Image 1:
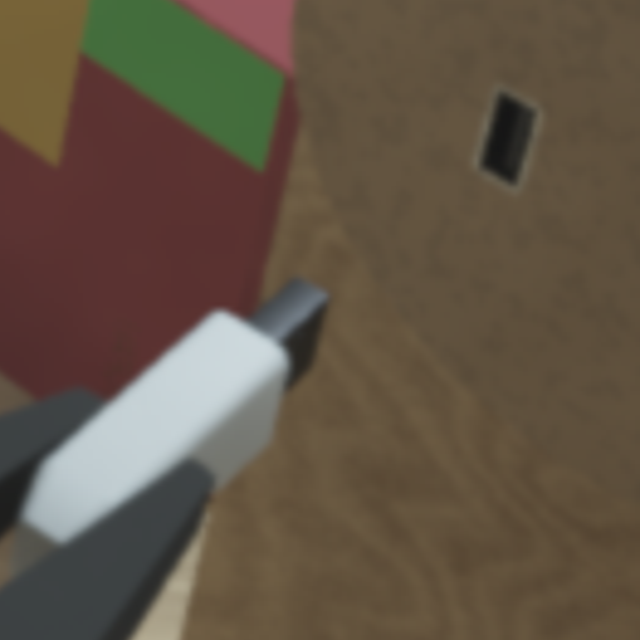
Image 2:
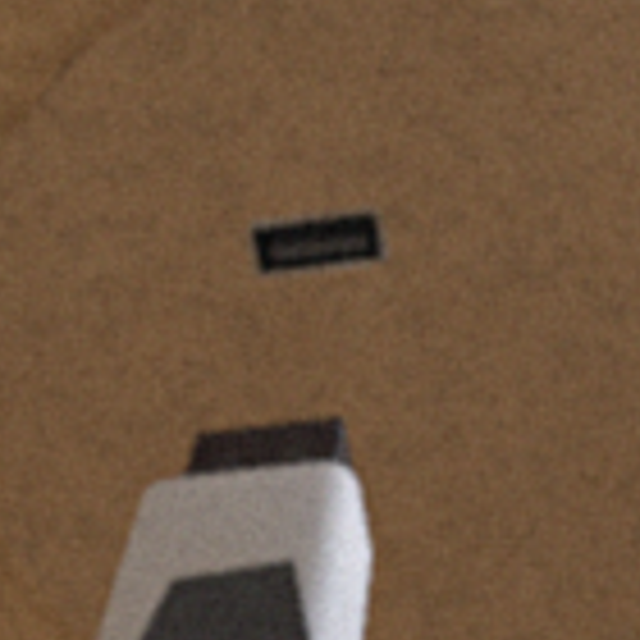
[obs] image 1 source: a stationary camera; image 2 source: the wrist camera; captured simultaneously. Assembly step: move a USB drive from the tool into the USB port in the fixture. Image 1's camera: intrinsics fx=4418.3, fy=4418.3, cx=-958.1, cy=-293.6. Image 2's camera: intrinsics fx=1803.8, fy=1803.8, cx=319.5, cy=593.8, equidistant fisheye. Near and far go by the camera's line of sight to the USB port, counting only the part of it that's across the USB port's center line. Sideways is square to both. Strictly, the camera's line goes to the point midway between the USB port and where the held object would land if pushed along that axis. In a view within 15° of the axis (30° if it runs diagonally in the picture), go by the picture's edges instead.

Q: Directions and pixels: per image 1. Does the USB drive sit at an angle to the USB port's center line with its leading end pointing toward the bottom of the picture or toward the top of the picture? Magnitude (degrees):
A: 0°

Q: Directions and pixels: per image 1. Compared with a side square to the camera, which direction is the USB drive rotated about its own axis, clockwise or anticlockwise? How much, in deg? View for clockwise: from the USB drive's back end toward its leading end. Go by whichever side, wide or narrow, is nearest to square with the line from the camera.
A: 23° anticlockwise
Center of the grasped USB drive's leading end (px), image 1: (305, 321)
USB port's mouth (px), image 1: (507, 139)
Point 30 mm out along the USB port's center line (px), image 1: (362, 267)
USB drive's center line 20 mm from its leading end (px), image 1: (200, 415)
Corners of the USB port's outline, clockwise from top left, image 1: (499, 88), (538, 110), (516, 189), (477, 166)
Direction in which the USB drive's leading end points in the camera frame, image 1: [0.72, -0.44, 0.53]
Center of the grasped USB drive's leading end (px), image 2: (274, 447)
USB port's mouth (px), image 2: (316, 242)
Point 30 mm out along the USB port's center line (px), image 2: (289, 377)
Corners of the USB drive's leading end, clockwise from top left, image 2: (195, 430), (344, 413), (353, 463), (206, 479)
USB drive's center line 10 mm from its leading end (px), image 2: (260, 512)
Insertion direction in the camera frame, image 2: [0.08, -0.55, 0.83]
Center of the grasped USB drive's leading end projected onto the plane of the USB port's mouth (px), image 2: (315, 245)
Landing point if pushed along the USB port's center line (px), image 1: (509, 141)
